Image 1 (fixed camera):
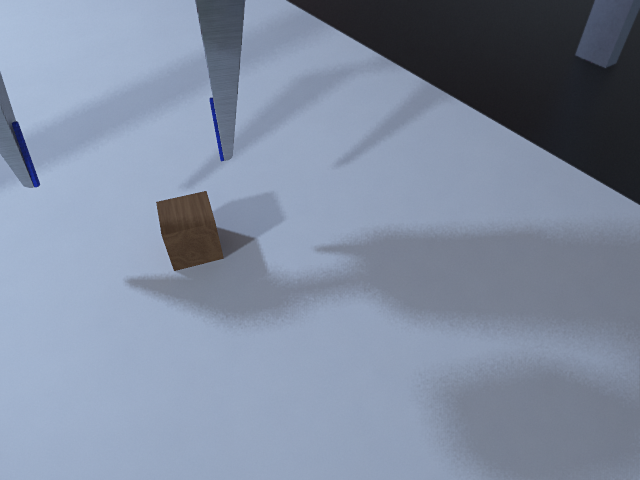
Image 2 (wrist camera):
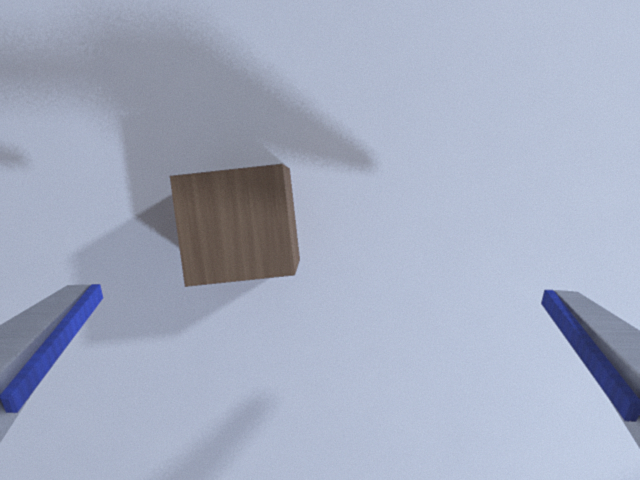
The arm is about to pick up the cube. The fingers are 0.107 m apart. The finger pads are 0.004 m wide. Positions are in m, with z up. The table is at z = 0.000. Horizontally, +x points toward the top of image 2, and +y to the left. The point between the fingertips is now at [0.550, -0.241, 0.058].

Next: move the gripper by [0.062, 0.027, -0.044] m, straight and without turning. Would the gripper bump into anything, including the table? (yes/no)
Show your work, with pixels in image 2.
Path of the gripper's tip: [321, 293] to [238, 74]
Height above the table: 0.058 m to 0.014 m
Nothing is in the way.
Answer: no
